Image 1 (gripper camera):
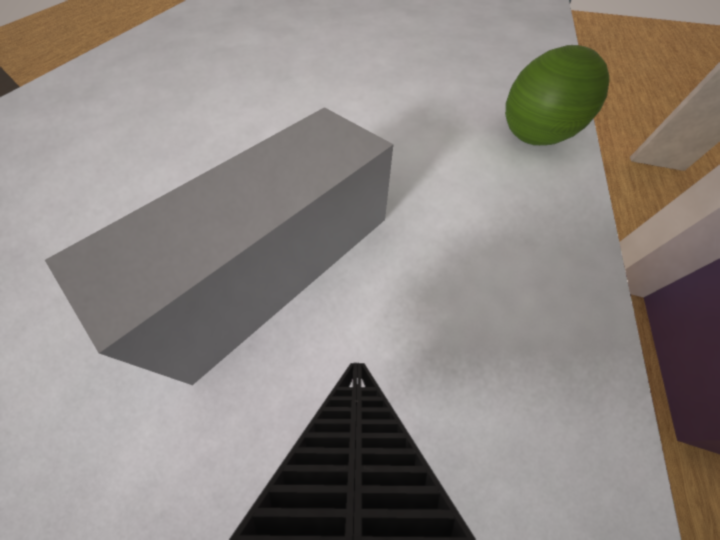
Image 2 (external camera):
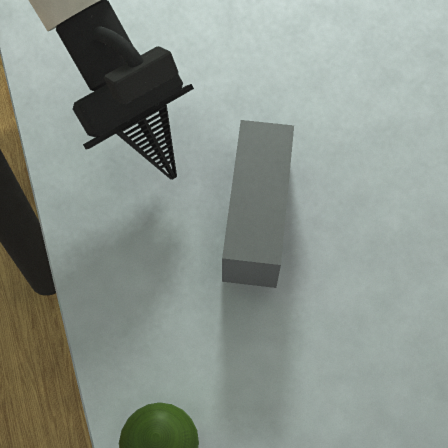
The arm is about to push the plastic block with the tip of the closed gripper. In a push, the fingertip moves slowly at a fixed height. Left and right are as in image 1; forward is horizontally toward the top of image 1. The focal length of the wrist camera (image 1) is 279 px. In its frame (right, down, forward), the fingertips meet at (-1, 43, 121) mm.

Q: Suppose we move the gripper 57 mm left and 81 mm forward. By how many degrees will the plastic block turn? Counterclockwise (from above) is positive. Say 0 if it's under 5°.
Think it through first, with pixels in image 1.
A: The push goes from (357, 369) to (260, 226).
In image 1, it goes mostly up.
The center of mass is at (264, 234).
The push's line passes through the center of mass.
Pushing up, through the center of mass, slides it with almost no turn.
Answer: 0

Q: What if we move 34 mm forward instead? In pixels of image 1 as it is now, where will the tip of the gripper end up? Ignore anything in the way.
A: (357, 299)

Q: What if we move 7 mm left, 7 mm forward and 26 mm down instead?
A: (344, 366)
